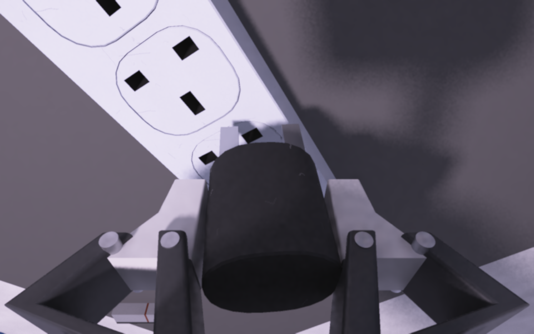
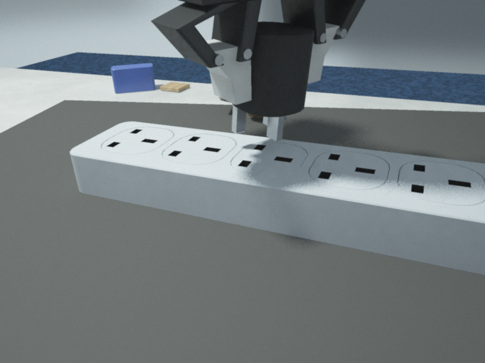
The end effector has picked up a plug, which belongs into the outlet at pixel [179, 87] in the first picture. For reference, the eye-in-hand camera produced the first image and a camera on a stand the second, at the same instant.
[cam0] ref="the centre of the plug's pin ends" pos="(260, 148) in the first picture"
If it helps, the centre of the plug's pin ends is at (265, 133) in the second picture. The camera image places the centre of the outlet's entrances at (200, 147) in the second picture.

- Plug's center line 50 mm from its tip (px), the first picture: (271, 270)
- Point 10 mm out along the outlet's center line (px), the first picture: (173, 101)
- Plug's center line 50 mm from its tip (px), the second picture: (273, 38)
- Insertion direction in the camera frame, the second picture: [0.03, 0.88, 0.47]
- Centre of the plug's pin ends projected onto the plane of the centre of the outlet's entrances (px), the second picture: (265, 146)
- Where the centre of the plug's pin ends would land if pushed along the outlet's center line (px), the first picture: (260, 137)

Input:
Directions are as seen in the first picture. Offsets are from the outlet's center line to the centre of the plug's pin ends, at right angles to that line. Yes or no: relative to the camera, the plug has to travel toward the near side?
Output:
Yes

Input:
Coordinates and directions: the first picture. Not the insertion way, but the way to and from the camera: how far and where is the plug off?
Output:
15.0 mm too far from the camera

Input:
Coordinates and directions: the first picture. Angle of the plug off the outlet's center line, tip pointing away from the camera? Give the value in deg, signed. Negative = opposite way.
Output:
-4

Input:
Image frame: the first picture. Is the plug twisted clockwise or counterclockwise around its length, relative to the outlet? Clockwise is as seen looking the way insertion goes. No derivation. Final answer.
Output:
Clockwise

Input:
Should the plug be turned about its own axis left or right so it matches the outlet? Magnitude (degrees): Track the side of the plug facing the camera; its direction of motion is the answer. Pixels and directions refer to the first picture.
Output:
Left, 30 degrees

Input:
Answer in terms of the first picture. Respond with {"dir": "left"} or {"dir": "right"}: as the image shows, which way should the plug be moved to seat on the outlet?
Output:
{"dir": "left"}

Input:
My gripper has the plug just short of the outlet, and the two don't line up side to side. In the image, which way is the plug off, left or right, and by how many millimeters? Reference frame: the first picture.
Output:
Right, 32.9 mm

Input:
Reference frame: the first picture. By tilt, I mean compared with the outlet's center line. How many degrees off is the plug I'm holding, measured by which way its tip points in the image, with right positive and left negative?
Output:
-4°

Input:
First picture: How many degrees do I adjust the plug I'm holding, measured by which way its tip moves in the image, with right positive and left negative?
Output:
4°

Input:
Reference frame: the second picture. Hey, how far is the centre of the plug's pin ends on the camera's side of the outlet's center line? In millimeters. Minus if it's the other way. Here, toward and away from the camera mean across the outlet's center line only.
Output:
1.9

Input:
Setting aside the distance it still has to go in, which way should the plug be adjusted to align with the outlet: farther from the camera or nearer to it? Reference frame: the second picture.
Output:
Farther
